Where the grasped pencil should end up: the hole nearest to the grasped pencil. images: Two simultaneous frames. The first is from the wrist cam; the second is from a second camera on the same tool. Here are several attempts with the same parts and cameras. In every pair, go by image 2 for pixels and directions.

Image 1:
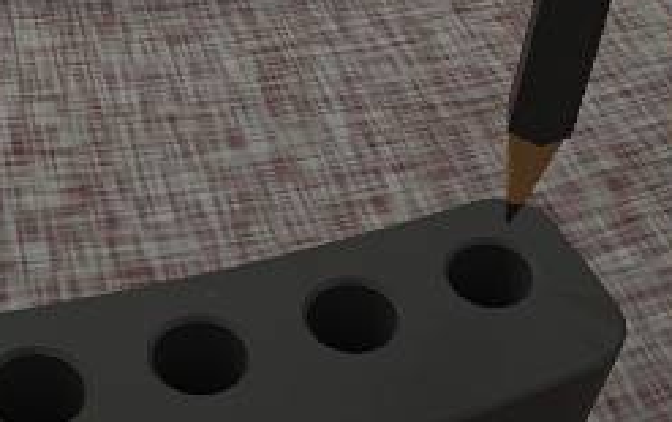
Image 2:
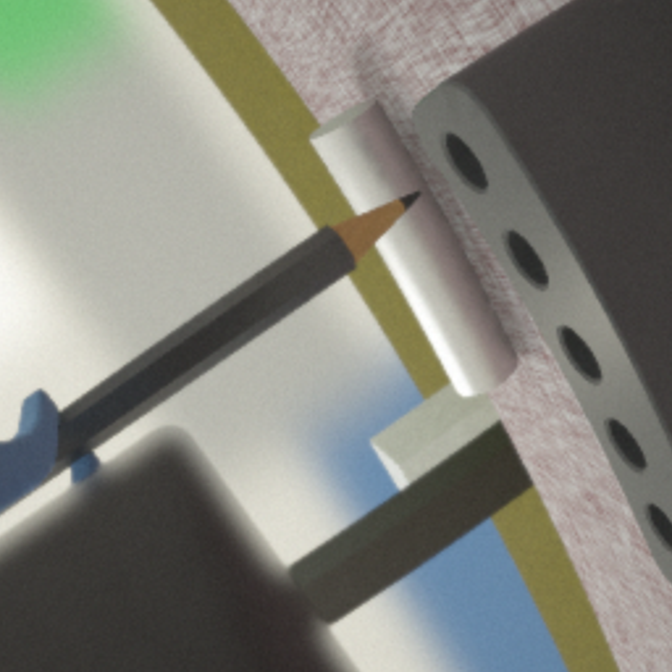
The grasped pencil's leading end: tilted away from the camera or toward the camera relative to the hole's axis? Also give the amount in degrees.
0.0°
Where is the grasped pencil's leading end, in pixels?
[420, 192]
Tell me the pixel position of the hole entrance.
[463, 162]
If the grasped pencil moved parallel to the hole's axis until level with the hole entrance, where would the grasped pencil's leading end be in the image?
[463, 162]

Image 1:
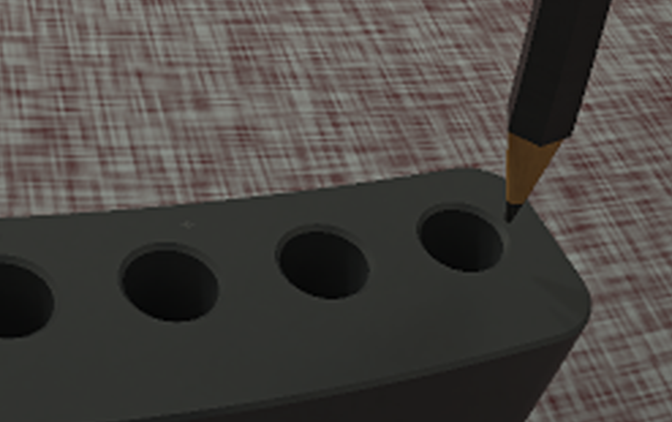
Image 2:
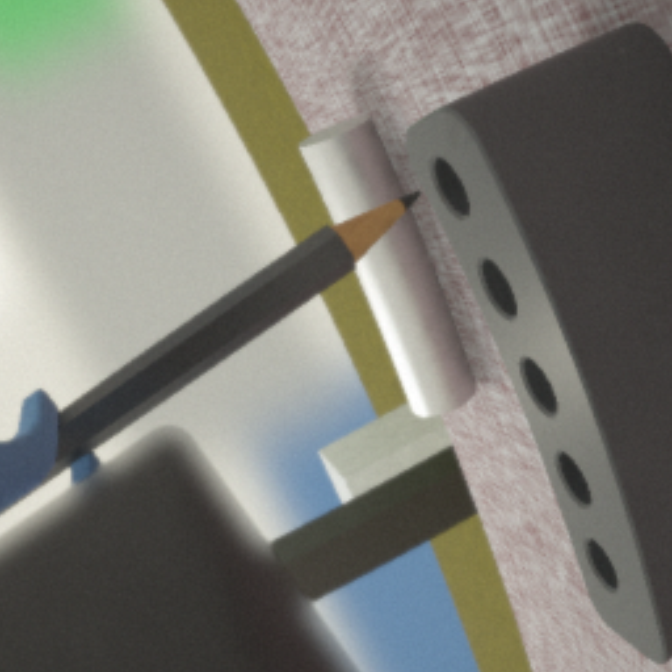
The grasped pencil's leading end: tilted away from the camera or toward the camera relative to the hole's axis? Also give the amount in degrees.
toward, 1.9°
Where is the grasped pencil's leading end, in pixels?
[420, 192]
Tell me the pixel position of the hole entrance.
[449, 188]
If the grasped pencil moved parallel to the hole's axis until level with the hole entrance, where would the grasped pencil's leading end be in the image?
[453, 175]

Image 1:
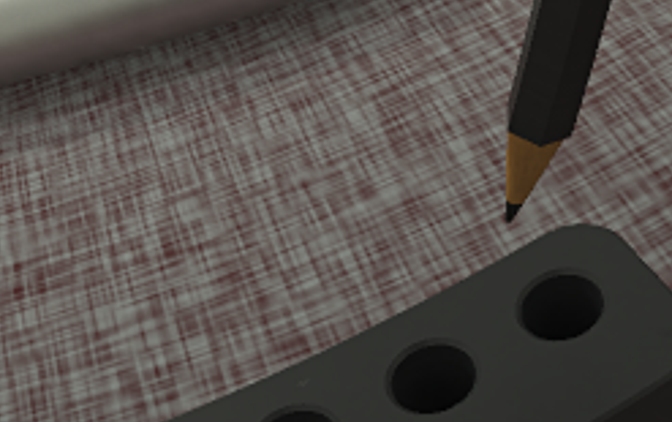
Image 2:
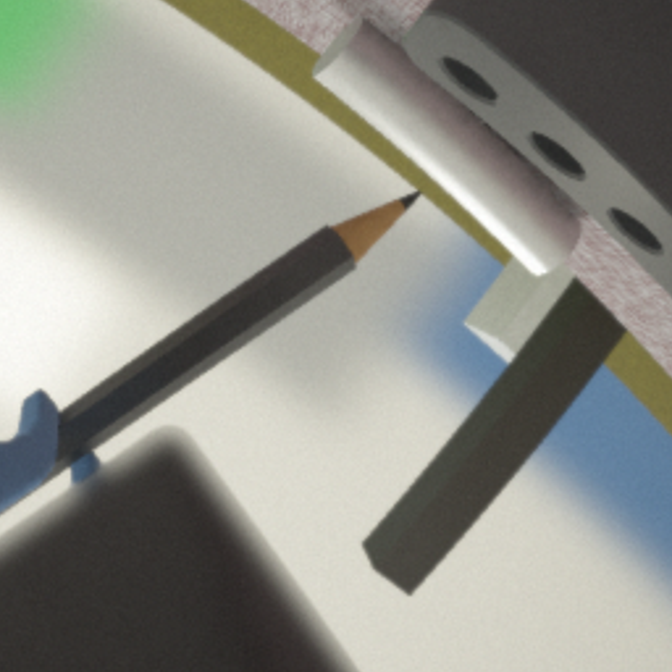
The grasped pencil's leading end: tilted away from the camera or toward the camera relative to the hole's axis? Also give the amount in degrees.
away, 8.3°
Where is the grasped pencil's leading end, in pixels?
[420, 192]
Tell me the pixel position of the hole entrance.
[468, 81]
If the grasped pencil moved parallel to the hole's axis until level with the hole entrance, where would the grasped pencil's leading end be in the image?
[487, 101]
